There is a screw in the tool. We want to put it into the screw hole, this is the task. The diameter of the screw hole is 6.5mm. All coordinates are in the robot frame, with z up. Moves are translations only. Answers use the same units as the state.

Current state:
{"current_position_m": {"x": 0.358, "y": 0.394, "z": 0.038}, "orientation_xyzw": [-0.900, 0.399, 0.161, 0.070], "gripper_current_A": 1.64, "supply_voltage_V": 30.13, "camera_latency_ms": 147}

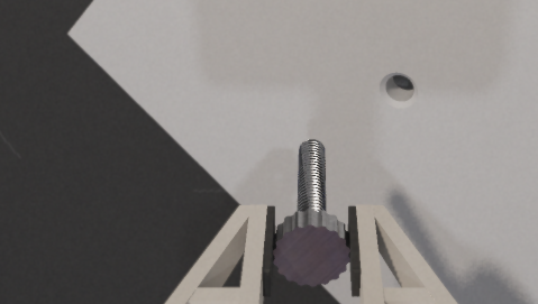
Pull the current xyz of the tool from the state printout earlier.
{"x": 0.358, "y": 0.394, "z": 0.038}
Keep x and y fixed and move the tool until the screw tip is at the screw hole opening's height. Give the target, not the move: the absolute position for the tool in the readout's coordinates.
{"x": 0.358, "y": 0.394, "z": 0.002}
